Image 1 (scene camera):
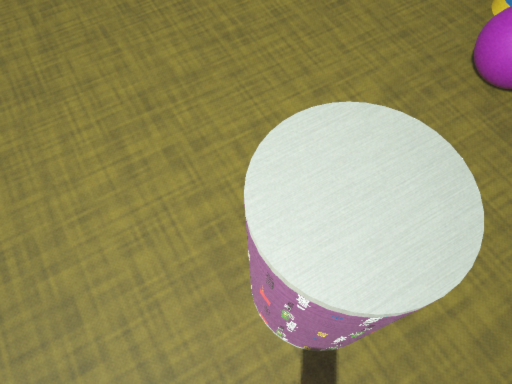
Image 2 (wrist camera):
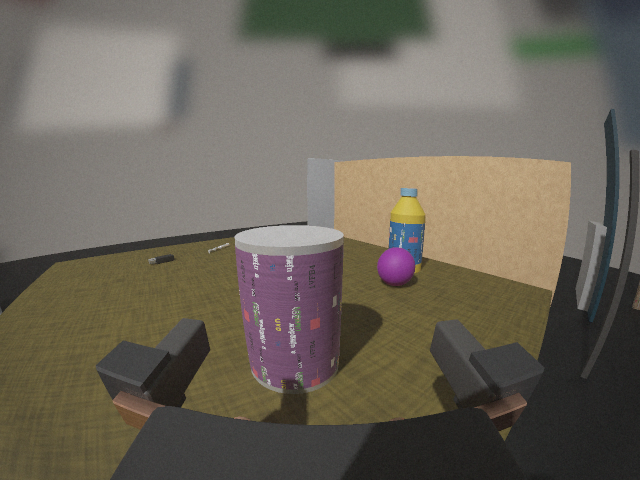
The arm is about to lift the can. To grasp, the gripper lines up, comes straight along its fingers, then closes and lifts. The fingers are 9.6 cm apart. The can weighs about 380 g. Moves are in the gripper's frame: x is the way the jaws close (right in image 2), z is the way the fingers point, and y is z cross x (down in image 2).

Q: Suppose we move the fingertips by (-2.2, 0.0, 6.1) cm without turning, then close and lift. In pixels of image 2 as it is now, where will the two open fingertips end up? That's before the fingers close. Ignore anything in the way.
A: (214, 281) and (362, 284)

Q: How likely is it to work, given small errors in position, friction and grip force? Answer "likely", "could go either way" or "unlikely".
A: unlikely
